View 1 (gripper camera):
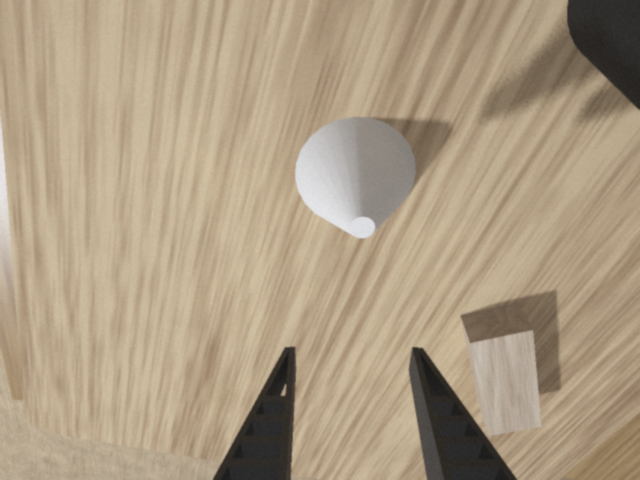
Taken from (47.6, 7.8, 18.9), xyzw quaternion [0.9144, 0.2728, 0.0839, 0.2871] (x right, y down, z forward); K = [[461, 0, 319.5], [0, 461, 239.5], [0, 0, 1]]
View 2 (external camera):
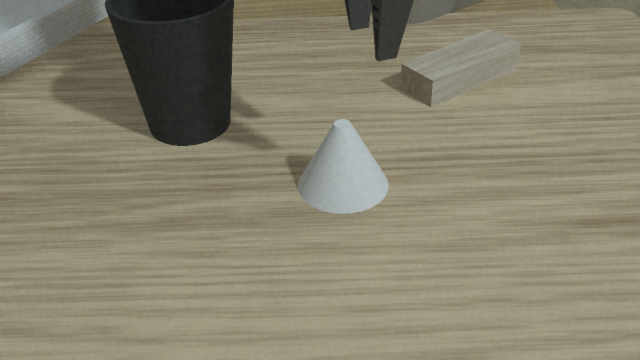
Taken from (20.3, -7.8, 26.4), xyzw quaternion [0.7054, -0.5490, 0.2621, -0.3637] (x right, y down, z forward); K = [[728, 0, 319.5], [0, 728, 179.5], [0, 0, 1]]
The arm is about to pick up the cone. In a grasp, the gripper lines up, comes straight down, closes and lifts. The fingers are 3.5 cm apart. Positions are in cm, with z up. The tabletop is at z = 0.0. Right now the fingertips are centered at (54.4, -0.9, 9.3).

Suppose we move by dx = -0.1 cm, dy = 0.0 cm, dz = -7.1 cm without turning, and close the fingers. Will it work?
No.

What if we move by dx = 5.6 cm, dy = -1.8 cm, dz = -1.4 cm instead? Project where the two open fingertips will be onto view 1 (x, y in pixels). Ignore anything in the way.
(396, 408) and (486, 408)

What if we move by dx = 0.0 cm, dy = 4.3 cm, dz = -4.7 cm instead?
(367, 181) and (468, 181)
